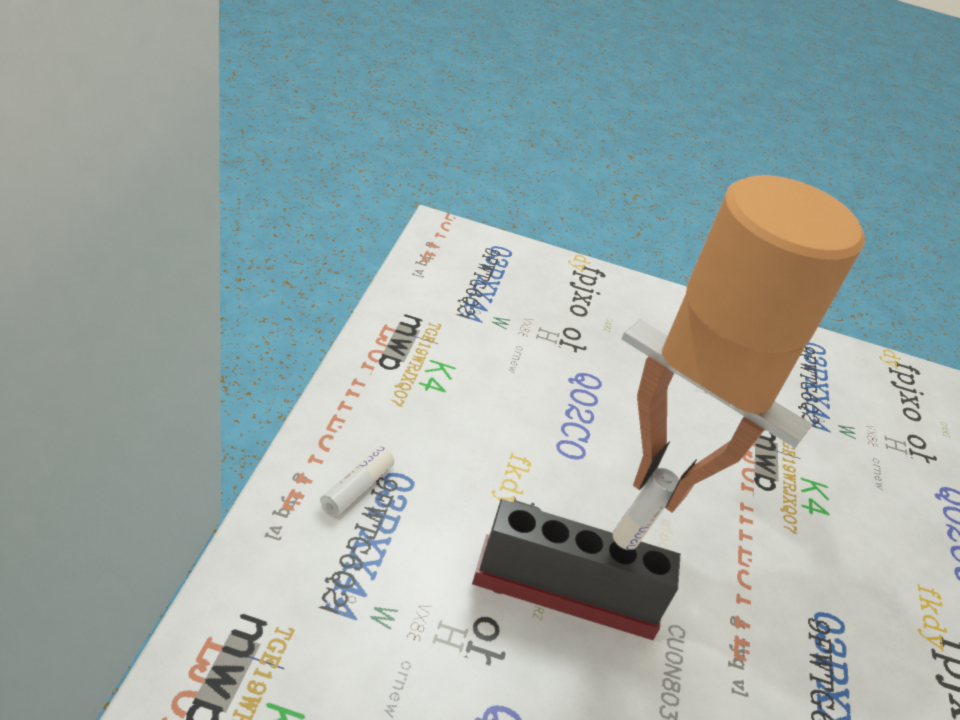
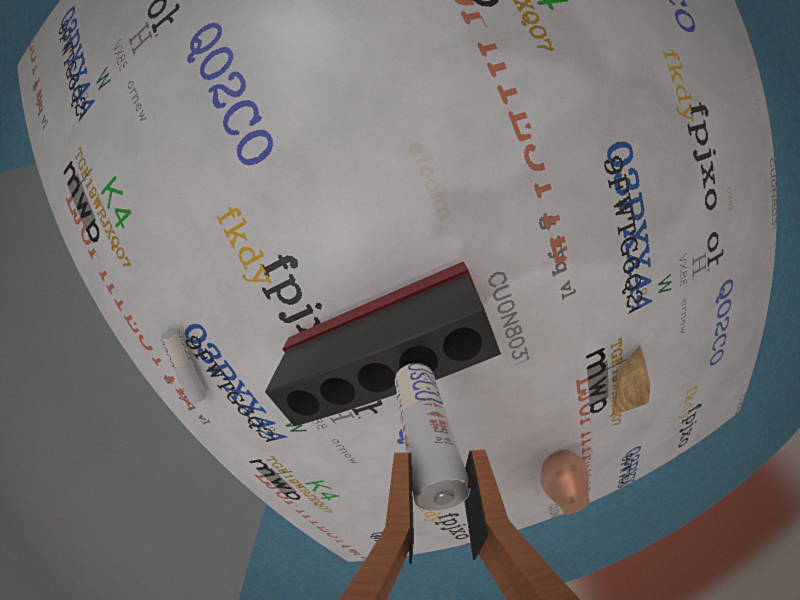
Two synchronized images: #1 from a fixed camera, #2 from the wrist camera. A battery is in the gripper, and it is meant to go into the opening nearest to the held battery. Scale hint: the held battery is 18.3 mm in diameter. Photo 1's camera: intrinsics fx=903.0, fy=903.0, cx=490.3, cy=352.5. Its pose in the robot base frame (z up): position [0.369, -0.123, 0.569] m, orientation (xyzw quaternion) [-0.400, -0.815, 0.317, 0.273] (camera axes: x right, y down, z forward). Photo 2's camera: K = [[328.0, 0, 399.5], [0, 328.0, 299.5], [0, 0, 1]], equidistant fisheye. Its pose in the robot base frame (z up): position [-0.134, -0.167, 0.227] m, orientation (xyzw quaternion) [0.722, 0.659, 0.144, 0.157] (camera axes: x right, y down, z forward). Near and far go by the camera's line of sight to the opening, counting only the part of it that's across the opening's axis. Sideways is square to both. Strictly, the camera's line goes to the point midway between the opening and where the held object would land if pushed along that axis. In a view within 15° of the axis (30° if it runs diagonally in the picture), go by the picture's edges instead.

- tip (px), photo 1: (625,538)
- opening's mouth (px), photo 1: (622,552)
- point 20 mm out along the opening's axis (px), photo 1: (631,534)
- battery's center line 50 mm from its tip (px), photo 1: (656,493)
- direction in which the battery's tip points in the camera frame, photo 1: [-0.30, 0.69, 0.66]
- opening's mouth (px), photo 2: (418,362)
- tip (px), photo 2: (414,379)
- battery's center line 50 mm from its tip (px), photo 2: (434,462)
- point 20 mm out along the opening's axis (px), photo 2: (420,388)
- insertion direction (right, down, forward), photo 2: [0.00, -0.42, 0.91]
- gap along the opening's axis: 13 mm
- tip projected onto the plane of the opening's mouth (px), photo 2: (413,362)
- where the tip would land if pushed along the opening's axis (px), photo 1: (619,550)

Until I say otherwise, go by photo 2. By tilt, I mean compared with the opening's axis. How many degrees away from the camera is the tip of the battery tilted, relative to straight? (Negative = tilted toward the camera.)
1.7°

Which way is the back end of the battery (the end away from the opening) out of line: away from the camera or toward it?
Toward it

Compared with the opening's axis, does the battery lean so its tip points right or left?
left

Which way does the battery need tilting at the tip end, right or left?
Right

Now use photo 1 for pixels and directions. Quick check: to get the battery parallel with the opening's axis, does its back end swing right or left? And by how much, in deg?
left, 6.4°
